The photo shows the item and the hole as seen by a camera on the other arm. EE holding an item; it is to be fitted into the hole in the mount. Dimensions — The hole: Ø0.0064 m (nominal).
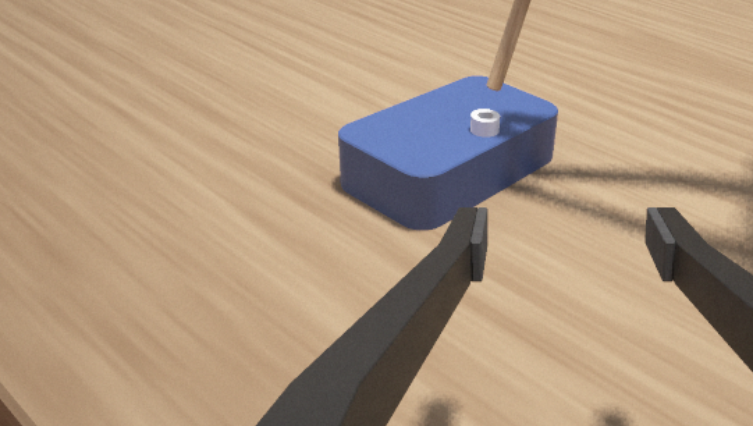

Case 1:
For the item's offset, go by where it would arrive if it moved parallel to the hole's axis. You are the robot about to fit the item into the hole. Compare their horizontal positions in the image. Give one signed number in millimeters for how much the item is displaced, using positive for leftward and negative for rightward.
-2 mm
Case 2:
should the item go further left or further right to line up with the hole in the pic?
further left
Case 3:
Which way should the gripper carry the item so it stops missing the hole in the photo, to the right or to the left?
It should carry it to the left.
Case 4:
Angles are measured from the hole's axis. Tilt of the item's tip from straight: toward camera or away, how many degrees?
Toward, 9°
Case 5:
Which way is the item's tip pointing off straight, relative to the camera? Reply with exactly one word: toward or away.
toward
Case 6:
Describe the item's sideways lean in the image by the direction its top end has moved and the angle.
Right, 14°
